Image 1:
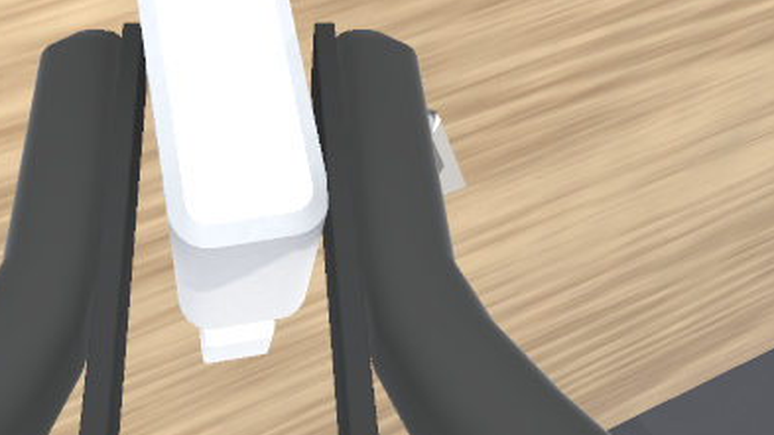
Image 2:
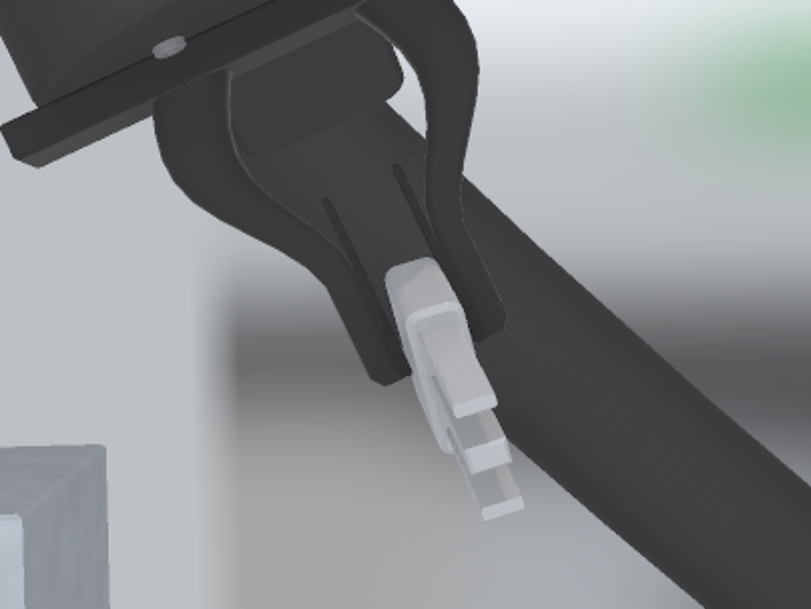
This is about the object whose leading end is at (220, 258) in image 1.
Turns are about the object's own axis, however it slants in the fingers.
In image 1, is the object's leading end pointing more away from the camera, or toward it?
Away
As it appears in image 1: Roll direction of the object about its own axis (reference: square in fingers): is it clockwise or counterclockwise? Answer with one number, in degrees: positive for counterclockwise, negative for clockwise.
9
